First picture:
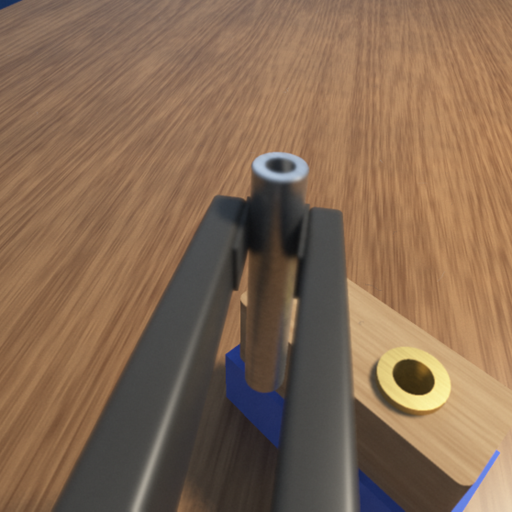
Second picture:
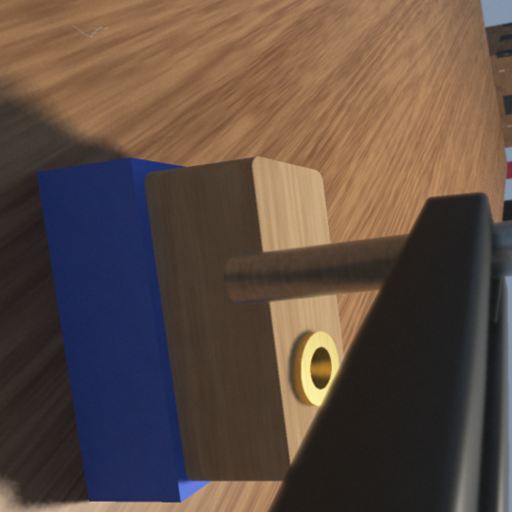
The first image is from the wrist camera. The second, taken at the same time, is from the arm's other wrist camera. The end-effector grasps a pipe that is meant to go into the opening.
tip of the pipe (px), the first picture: (264, 375)
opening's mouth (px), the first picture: (413, 376)
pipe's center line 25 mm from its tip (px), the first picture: (269, 311)
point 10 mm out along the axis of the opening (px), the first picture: (422, 355)
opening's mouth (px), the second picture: (321, 367)
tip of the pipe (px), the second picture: (240, 280)
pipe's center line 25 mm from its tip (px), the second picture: (351, 267)
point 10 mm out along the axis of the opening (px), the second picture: (354, 366)
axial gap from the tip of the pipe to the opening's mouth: 2.0 mm
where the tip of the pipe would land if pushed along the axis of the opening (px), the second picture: (232, 280)
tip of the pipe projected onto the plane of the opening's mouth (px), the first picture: (264, 379)
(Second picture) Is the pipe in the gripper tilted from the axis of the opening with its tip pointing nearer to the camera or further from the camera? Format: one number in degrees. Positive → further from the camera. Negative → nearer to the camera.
-1
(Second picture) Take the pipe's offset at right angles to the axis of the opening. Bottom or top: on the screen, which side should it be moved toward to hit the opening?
bottom
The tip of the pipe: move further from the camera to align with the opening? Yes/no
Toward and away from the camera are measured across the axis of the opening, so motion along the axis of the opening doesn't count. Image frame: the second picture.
yes
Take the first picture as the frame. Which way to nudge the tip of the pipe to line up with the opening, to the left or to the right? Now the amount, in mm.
38.9 mm right
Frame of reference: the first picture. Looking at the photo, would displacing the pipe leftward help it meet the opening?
No
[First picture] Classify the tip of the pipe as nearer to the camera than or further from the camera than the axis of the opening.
nearer
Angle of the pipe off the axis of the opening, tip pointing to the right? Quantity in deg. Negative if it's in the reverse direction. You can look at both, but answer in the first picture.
0
